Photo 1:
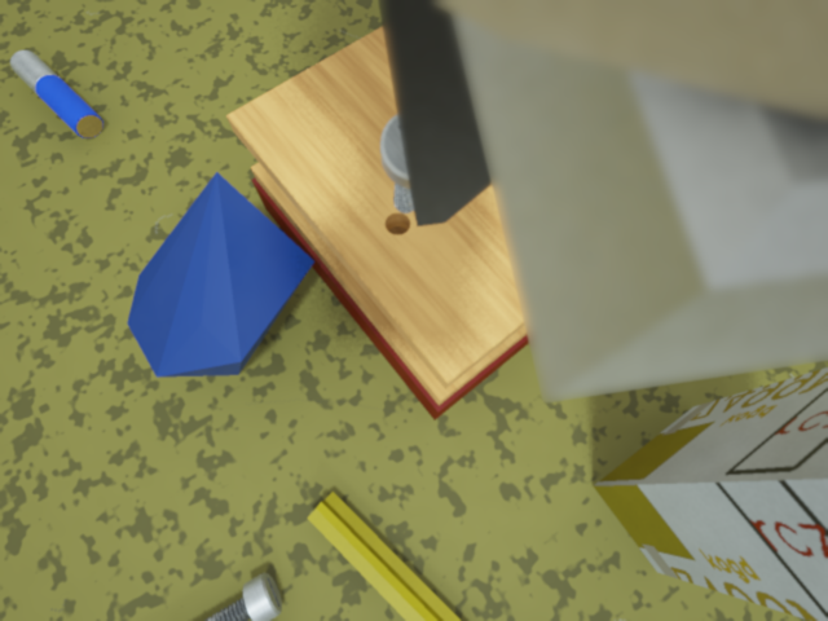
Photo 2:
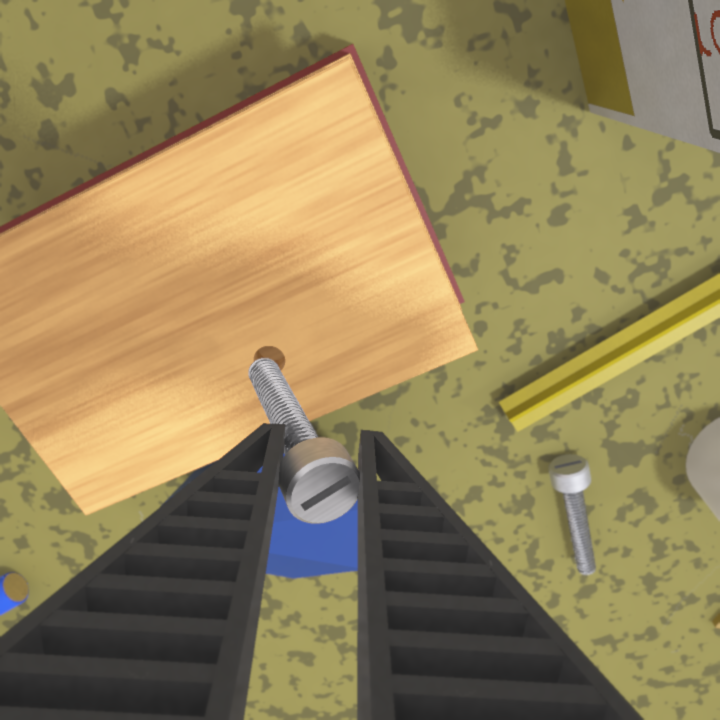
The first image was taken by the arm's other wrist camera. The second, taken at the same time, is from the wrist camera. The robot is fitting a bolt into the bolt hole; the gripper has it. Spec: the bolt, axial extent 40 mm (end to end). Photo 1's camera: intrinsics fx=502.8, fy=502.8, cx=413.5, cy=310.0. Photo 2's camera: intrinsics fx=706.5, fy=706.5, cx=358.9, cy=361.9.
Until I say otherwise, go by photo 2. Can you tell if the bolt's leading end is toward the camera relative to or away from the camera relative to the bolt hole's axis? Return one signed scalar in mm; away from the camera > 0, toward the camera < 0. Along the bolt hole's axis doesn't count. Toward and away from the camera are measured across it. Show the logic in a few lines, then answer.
Photo 2: tip at [263, 371], bolt hole at [269, 360]
Photo 1: tip at [405, 201], bolt hole at [397, 223]
Let g be the gap along the axis, d the offset away from photo 2's camera, and s the offset to the right in photo 2
s ≈ -0.7 mm
In photo 2 it looks 2.3 mm out along the axis: 0.43 g + 0.9 d = 2.3
In photo 1 it looks 2.0 mm across the axis (right is positive): -1.0 d - 0.08 s = 2.0
Solving: g = 9.4 mm, d = -1.9 mm
Final answer: -1.9

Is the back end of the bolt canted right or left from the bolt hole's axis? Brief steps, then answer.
Tip at [263, 371]
30 mm back along its center line: [306, 455]
If it were straight, that would be at [240, 455]
The difference has a component of 64.2 px right
At about 6.55 px/mm, that's 64.2 / 6.55 = 9.8 mm
Its back end leans asin(9.8 / 30) = 19° that way, so its tip points left
Final answer: Right

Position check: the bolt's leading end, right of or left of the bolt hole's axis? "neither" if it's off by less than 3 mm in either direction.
neither
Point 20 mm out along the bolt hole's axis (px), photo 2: [257, 406]
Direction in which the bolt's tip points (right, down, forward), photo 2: [-0.34, -0.42, 0.84]
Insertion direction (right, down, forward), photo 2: [-0.01, -0.42, 0.91]
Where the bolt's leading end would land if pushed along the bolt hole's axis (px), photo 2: [268, 351]
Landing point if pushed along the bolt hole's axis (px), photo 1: [405, 221]
